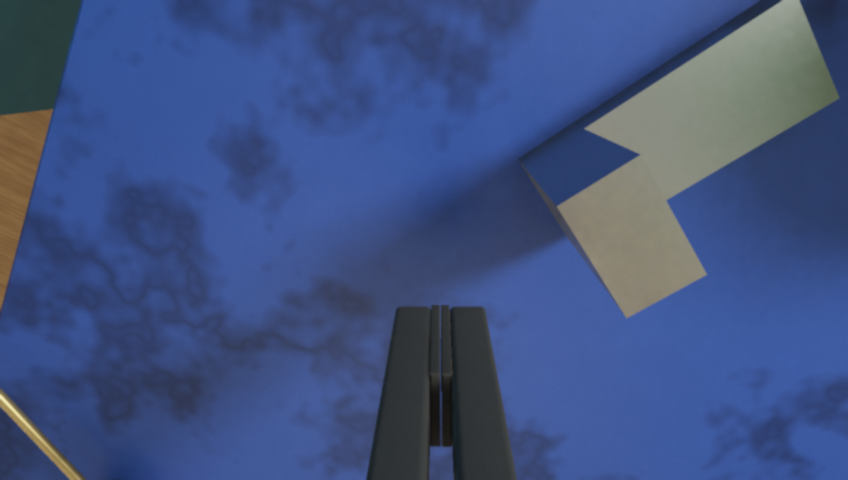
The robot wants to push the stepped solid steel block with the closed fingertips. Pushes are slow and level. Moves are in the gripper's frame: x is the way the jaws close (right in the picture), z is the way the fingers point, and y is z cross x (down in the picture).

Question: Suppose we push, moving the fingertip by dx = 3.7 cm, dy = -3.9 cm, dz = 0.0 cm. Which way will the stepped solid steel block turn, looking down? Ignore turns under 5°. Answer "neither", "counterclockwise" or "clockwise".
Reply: clockwise
